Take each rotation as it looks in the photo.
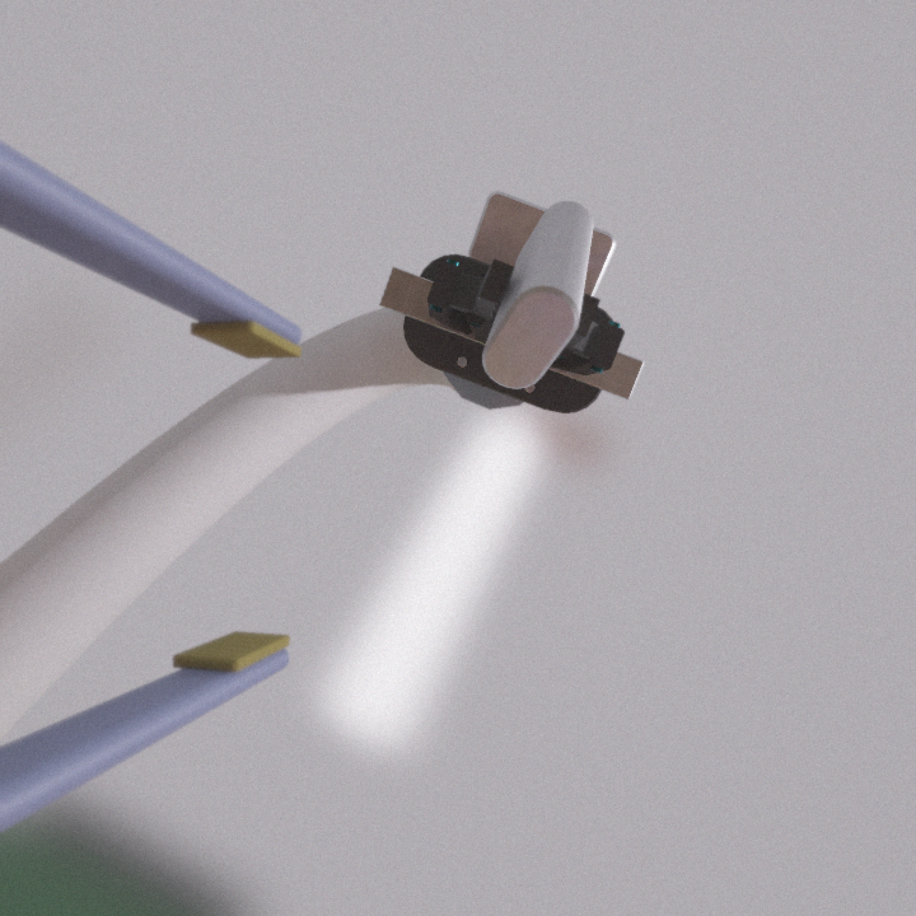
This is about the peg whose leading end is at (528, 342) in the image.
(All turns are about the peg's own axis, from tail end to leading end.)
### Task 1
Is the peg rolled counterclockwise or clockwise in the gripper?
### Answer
Clockwise
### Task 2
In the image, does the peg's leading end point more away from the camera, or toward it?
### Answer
Toward
